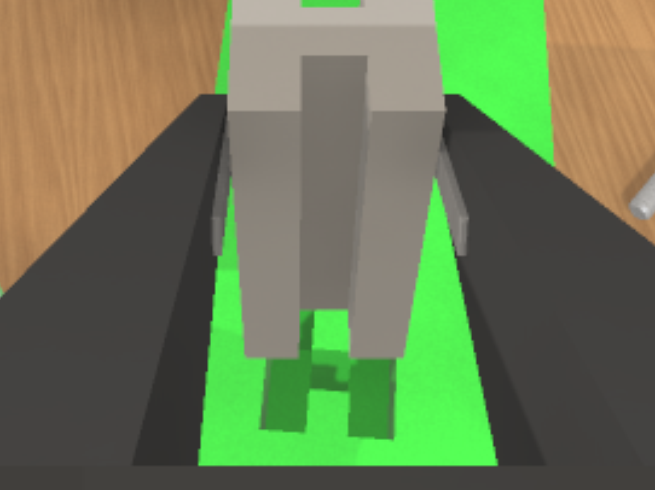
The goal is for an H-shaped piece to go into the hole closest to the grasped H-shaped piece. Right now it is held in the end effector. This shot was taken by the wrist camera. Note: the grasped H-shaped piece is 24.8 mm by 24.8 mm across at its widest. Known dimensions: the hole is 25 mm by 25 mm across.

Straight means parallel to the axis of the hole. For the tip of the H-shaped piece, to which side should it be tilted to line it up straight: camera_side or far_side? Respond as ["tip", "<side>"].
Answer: ["tip", "far_side"]

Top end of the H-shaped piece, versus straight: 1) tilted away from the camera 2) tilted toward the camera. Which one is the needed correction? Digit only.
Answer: 2

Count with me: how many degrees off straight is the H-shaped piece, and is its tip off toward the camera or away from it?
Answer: 4.5 degrees, toward the camera.

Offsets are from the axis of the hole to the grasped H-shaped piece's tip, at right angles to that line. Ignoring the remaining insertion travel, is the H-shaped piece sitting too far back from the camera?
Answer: No.

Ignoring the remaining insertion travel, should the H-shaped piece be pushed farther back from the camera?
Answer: Yes.

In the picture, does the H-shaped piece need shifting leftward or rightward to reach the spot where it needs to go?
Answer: It needs shifting rightward.

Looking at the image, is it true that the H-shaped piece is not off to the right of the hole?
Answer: Yes

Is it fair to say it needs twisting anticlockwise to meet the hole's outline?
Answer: No

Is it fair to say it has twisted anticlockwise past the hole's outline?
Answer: Yes

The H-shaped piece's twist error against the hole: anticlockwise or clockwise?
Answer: The twist error is anticlockwise.
